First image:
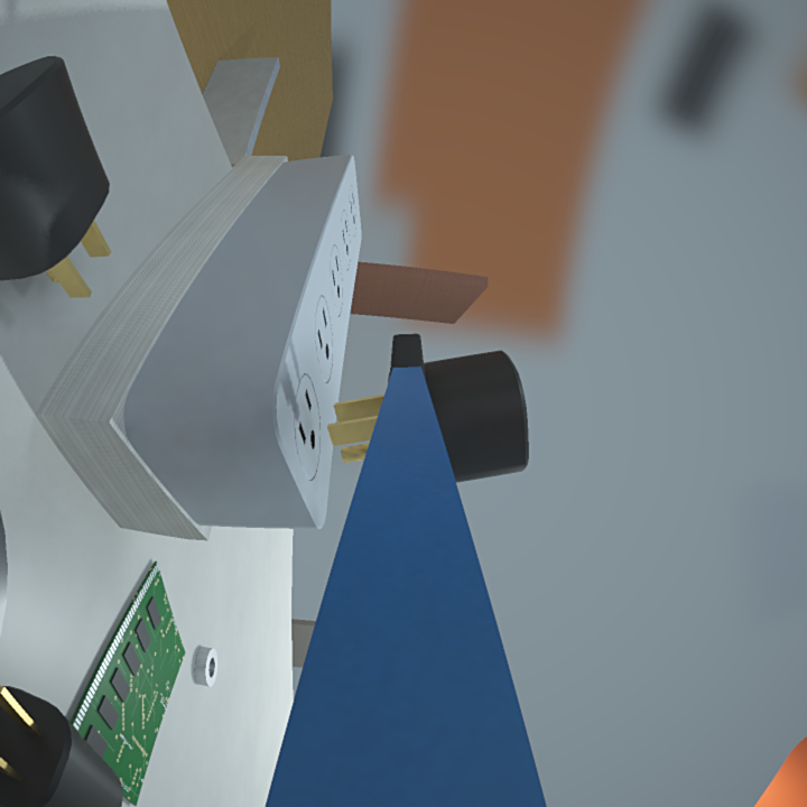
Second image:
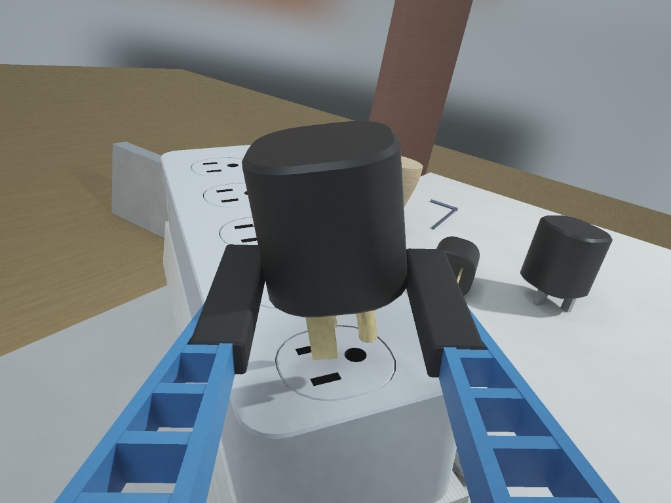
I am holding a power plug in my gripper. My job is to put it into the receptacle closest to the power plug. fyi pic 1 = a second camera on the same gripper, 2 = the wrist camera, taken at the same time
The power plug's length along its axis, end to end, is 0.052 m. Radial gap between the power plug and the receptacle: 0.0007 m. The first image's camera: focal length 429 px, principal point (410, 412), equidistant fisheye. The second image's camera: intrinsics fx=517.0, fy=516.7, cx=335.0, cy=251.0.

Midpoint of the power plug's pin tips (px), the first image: (337, 438)
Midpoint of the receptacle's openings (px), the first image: (309, 427)
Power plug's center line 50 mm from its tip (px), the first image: (507, 410)
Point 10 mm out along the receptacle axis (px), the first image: (341, 426)
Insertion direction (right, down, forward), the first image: [-1.00, 0.04, 0.01]
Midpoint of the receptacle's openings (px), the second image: (335, 359)
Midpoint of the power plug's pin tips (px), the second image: (345, 340)
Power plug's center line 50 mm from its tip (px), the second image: (321, 152)
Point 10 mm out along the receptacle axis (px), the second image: (336, 329)
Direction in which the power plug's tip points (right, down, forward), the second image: [0.11, 0.88, 0.46]
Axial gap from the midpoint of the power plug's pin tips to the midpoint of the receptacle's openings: 9 mm
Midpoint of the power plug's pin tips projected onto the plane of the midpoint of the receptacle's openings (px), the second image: (344, 367)
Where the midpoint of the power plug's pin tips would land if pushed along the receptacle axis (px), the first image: (308, 439)
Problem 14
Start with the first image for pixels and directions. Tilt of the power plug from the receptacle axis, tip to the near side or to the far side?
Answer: Far side
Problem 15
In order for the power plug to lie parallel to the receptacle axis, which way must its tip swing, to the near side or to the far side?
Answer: Near side
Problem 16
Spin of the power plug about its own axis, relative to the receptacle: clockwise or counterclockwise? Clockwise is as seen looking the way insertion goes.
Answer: Clockwise
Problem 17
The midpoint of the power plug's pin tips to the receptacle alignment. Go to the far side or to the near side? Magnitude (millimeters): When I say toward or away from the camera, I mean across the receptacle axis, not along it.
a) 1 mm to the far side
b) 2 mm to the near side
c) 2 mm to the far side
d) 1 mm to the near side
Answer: c
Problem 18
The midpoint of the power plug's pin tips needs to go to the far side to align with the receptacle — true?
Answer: Yes
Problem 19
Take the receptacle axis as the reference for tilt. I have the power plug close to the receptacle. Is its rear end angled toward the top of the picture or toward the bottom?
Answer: Top
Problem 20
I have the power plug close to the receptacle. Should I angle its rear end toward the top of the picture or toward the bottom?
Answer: Bottom
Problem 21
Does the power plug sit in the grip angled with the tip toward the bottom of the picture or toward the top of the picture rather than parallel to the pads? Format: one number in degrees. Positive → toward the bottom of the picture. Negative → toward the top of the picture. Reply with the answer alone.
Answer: +8
